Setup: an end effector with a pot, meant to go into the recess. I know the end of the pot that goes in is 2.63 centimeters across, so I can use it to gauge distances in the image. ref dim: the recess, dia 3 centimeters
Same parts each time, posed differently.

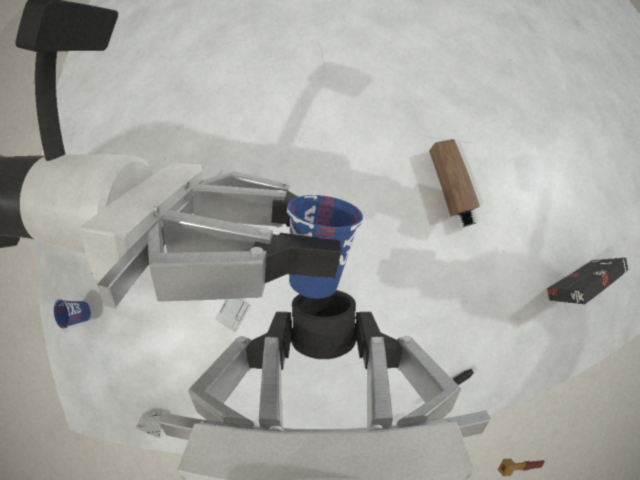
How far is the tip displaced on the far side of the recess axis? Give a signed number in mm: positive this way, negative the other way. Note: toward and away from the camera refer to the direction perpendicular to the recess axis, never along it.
0.0
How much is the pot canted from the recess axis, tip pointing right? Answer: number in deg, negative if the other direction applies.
-8
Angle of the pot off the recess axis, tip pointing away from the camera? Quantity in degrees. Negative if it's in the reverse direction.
13

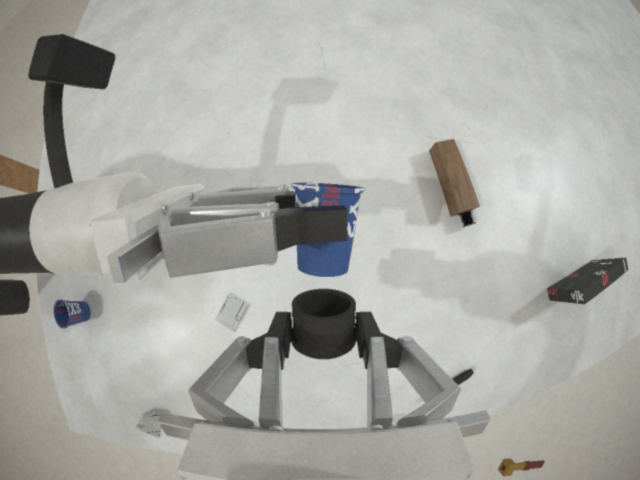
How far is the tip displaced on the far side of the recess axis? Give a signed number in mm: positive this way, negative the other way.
-2.0
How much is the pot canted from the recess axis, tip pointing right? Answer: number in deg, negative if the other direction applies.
-3
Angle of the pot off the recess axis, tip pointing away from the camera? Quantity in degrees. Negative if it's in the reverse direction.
-3

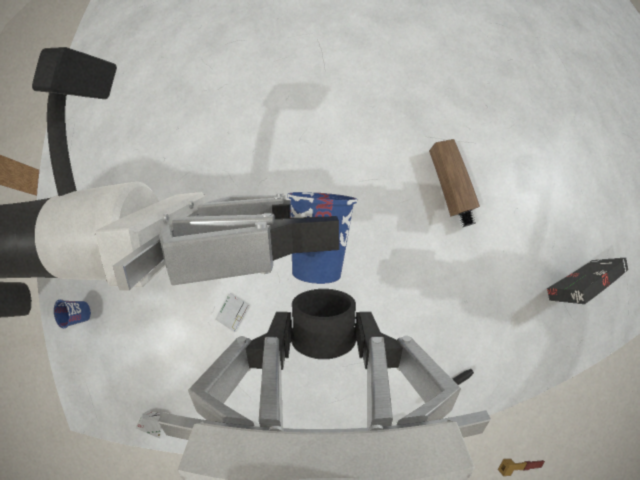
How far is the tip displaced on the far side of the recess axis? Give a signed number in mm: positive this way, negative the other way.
3.0
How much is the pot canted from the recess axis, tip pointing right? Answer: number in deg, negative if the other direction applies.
-4
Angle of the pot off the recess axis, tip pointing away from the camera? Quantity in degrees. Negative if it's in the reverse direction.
-3

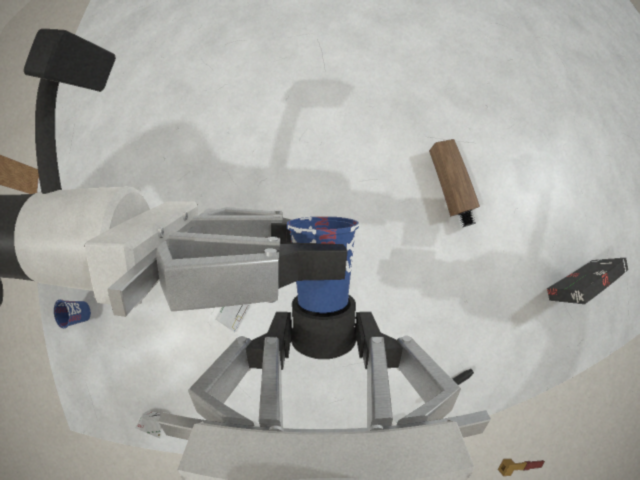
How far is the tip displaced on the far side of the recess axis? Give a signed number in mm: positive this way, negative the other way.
-4.2
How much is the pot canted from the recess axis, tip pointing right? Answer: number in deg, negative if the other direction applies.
0
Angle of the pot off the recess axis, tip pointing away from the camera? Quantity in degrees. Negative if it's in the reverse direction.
-3

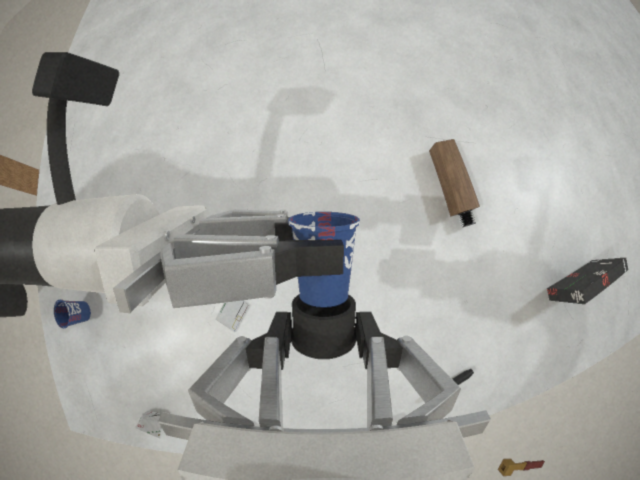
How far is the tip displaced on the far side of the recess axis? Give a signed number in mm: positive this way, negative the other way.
0.0
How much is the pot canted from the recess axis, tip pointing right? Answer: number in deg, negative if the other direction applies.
0
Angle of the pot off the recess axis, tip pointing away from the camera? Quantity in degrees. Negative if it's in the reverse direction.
0

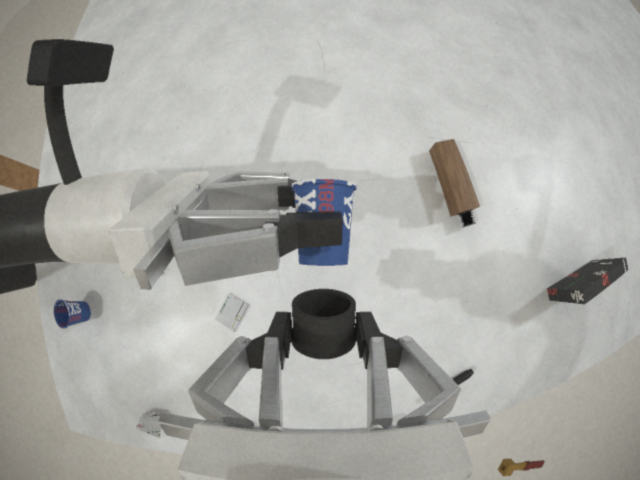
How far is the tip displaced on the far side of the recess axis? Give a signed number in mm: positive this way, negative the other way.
4.6
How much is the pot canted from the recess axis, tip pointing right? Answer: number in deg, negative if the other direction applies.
0
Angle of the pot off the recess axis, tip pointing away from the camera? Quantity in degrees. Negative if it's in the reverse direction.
-17
